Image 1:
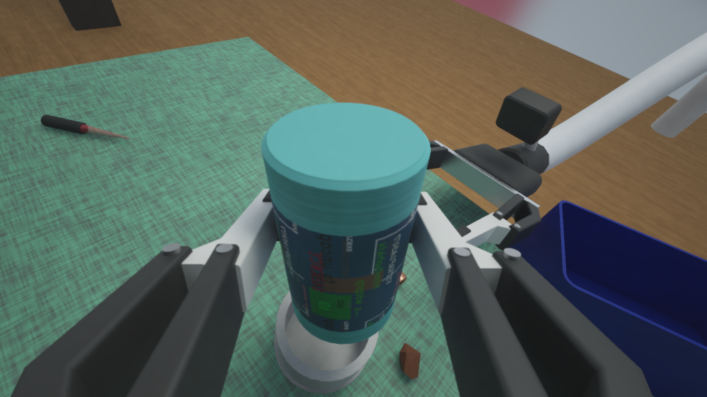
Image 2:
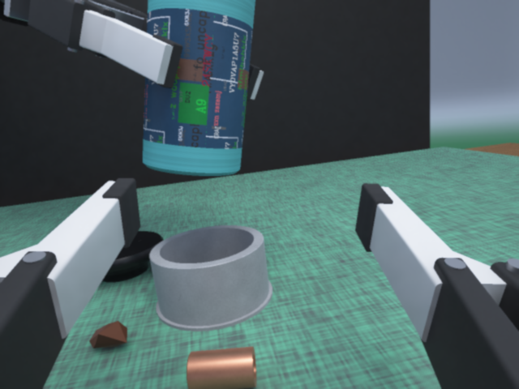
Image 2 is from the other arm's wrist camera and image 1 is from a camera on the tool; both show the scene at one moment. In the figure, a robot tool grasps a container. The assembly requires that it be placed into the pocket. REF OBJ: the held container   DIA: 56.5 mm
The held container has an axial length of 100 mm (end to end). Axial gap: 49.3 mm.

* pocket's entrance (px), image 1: (328, 321)
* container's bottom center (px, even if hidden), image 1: (343, 293)
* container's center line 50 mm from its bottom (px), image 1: (344, 233)
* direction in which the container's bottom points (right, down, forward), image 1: [-0.03, 0.76, 0.65]
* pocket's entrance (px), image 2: (207, 243)
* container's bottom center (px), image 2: (192, 167)
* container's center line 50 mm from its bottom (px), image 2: (197, 80)
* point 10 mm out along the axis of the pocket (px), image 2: (205, 228)
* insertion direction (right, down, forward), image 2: [0.11, 0.97, 0.23]
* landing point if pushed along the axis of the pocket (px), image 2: (204, 245)
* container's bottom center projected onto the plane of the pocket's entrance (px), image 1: (333, 321)

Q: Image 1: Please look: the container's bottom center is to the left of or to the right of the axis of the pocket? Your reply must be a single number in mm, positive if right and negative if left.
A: 2.9

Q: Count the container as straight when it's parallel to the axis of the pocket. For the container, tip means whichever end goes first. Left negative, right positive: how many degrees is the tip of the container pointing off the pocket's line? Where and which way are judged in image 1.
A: 10°

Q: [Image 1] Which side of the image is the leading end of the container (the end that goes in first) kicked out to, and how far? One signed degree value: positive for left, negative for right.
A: -10°

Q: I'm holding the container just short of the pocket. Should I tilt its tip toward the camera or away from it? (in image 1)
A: Away from the camera.

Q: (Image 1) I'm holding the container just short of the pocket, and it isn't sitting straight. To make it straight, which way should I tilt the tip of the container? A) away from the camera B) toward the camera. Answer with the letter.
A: A
